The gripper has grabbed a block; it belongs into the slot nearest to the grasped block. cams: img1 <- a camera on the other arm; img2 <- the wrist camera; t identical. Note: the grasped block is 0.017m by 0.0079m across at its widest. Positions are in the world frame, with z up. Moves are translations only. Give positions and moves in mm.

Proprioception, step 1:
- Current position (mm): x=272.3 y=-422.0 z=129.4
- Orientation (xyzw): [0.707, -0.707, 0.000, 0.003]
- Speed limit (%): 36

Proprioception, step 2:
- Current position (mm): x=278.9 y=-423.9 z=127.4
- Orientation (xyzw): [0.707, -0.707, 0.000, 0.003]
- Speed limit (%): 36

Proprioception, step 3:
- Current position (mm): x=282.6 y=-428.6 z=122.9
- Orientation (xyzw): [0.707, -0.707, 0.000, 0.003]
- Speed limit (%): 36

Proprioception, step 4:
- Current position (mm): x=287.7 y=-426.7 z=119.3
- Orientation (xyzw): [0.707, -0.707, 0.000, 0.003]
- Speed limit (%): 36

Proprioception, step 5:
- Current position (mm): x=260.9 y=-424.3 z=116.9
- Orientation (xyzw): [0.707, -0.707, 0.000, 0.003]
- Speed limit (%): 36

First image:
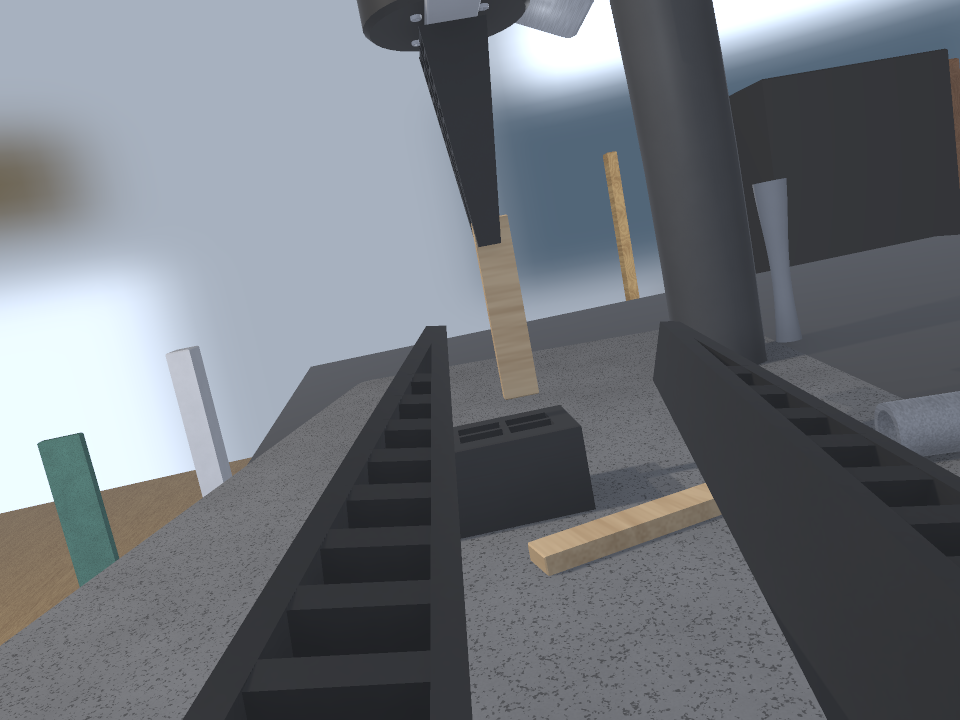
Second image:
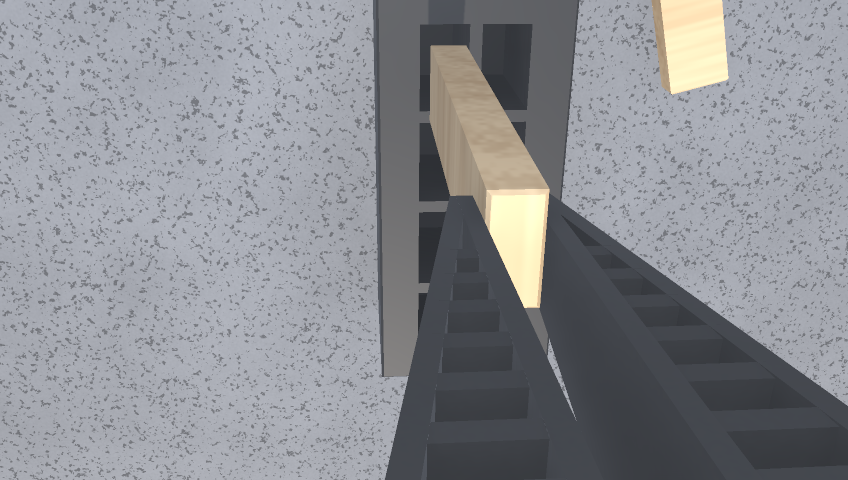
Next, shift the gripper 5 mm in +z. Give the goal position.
x=260.9 y=-424.3 z=121.9
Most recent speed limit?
36%
